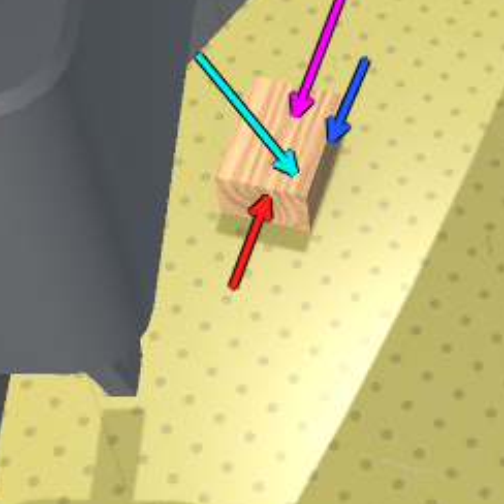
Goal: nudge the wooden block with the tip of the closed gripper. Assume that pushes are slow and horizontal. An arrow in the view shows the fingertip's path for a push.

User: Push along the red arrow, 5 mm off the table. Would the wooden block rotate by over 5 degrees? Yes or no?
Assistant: No
